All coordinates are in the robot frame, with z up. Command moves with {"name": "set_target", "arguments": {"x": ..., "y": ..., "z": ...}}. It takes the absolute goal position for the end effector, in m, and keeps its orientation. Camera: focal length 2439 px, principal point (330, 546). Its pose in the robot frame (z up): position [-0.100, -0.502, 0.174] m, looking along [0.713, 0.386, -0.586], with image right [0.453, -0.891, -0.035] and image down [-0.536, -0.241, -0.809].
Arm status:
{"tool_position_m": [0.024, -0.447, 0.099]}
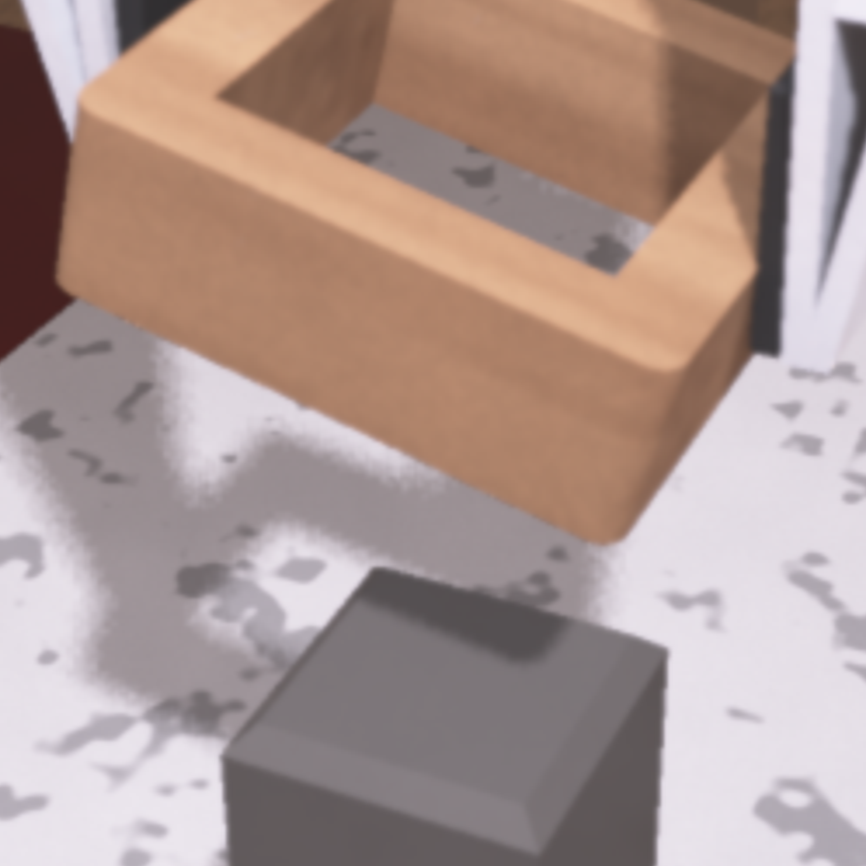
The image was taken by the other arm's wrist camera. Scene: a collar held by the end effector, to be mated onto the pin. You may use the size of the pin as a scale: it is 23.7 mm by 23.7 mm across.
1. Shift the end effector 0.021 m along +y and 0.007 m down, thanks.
{"name": "set_target", "arguments": {"x": 0.024, "y": -0.426, "z": 0.092}}

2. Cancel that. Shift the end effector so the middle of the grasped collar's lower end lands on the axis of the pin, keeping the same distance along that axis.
{"name": "set_target", "arguments": {"x": 0.019, "y": -0.448, "z": 0.099}}
